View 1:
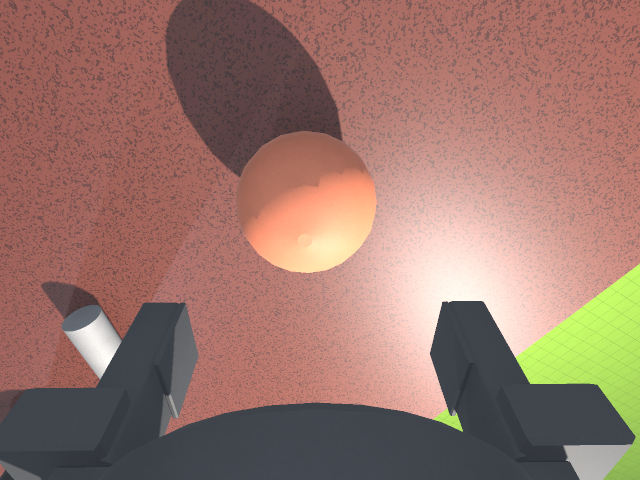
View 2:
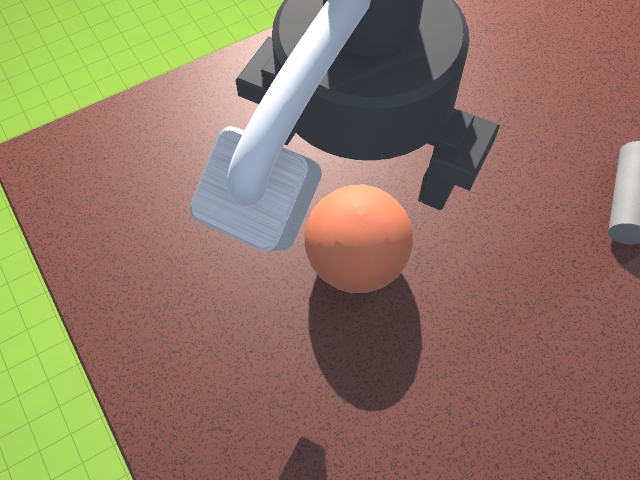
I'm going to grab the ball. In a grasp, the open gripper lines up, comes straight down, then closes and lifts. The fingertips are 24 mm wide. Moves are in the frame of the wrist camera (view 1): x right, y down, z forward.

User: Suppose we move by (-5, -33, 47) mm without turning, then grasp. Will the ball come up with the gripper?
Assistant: No.

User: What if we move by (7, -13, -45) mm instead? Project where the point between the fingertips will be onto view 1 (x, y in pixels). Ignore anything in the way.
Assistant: (346, 315)

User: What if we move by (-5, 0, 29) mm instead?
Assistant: (304, 311)
